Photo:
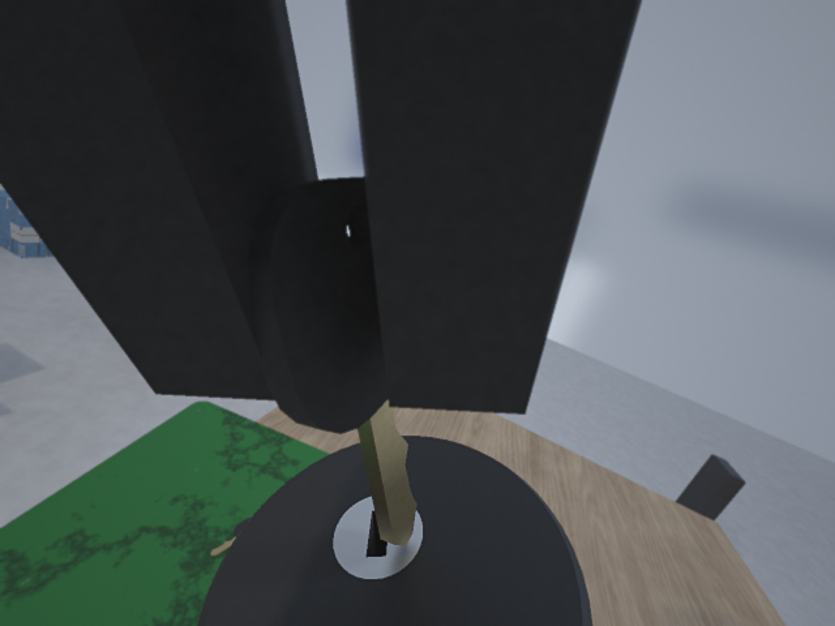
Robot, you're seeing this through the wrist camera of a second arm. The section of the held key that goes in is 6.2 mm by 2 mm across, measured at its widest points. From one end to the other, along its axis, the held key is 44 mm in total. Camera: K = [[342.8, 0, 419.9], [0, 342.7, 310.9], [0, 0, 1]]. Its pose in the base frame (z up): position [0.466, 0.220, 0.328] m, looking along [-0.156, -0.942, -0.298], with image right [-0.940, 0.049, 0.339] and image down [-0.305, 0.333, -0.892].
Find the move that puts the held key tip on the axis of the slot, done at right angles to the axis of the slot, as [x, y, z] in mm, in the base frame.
[3.2, -1.9, -1.3]
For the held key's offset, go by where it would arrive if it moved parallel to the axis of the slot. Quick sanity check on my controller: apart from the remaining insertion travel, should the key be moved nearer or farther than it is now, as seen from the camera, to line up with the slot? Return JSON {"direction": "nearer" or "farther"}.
{"direction": "farther"}
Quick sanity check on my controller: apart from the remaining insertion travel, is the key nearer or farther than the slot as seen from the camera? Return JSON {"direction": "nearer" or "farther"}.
{"direction": "nearer"}
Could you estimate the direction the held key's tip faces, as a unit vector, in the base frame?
[-0.44, -0.01, -0.90]
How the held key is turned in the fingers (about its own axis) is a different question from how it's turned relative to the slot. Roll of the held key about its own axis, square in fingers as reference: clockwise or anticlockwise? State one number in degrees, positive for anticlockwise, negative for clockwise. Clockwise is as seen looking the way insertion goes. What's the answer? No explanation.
-21.7
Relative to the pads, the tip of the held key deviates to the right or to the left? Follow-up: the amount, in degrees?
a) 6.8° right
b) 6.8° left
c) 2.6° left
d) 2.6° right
a
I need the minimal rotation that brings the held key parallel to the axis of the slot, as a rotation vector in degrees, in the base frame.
[0, -4, 0]
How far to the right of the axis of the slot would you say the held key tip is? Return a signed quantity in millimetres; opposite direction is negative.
3
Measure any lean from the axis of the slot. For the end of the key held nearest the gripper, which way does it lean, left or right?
left
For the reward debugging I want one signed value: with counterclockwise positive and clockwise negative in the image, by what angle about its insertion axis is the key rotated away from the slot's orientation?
-27.1°
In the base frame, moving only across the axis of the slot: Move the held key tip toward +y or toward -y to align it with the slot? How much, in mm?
-y, 2 mm
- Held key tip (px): [402, 536]
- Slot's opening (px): [378, 532]
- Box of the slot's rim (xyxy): [365, 509, 389, 557]
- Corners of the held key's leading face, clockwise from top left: [399, 527], [412, 532], [406, 545], [392, 540]
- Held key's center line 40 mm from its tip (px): [347, 226]
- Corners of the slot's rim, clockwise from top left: [371, 510], [389, 509], [386, 556], [365, 557]
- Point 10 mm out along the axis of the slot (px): [372, 475]
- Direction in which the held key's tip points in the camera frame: [0.11, 0.93, 0.34]
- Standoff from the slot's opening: 1 mm
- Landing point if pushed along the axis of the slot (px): [403, 543]
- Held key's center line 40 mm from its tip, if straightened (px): [380, 223]
